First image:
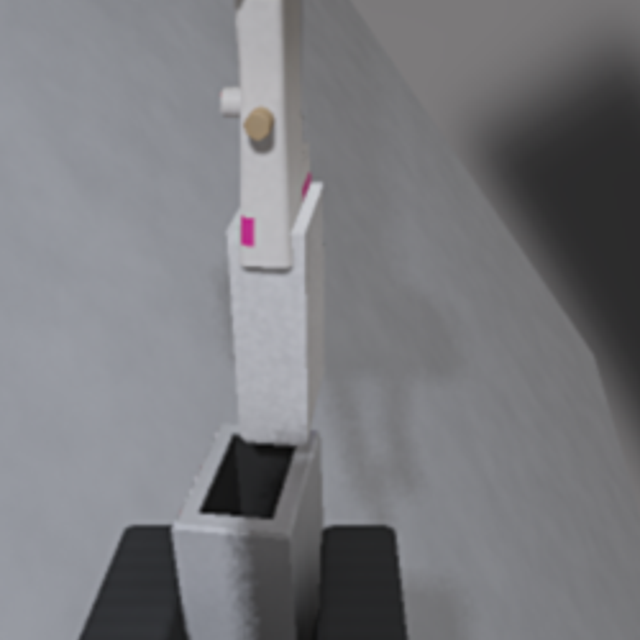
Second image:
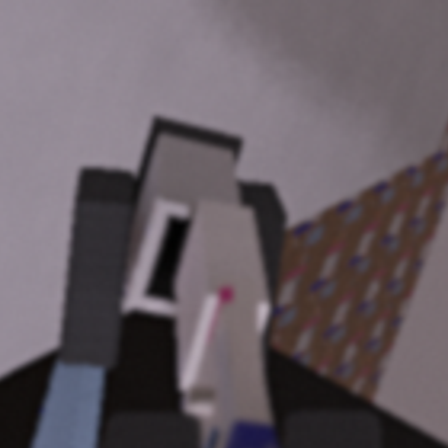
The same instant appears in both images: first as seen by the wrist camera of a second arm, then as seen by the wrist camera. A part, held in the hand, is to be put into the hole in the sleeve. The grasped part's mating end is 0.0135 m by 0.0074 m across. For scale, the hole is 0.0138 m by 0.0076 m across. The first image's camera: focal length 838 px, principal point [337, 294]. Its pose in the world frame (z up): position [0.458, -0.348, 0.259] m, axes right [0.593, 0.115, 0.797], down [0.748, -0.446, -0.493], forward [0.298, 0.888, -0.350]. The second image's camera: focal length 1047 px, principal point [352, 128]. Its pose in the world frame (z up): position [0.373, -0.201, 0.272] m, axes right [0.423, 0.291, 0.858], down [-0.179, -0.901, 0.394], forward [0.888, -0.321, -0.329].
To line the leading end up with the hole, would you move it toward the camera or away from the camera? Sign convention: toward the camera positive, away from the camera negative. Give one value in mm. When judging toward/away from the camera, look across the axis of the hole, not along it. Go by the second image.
-5.4

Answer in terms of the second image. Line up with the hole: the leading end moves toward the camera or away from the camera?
away

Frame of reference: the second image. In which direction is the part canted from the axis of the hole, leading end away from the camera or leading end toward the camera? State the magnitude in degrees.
toward, 1.8°

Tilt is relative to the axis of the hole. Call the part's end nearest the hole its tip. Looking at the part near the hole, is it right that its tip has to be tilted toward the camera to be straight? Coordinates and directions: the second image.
No

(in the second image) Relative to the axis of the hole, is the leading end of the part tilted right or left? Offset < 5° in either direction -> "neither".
neither

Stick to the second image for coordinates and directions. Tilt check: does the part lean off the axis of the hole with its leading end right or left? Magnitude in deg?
left, 1.1°

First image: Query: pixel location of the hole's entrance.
[251, 473]

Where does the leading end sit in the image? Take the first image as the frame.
[284, 411]

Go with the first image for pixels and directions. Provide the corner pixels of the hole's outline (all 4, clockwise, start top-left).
[234, 434], [296, 439], [271, 518], [200, 512]

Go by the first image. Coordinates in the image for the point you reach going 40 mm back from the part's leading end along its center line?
[273, 61]

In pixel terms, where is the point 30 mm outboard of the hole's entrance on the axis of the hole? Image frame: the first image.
[230, 222]

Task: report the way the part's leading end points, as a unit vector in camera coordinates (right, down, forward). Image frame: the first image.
[0.00, 0.88, 0.47]

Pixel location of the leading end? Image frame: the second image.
[213, 240]

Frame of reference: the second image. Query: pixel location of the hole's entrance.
[182, 261]

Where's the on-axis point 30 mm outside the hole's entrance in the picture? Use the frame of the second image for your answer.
[183, 384]

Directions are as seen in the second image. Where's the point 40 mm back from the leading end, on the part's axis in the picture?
[232, 427]

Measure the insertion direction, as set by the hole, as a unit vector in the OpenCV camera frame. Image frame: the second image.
[-0.15, -0.37, 0.91]

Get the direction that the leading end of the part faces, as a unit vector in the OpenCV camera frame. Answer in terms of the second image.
[-0.17, -0.40, 0.90]

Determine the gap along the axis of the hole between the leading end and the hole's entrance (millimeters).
4.1 mm

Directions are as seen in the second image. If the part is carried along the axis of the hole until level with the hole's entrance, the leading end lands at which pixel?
[212, 227]

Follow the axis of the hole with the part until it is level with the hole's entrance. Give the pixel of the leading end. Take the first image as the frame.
[286, 440]
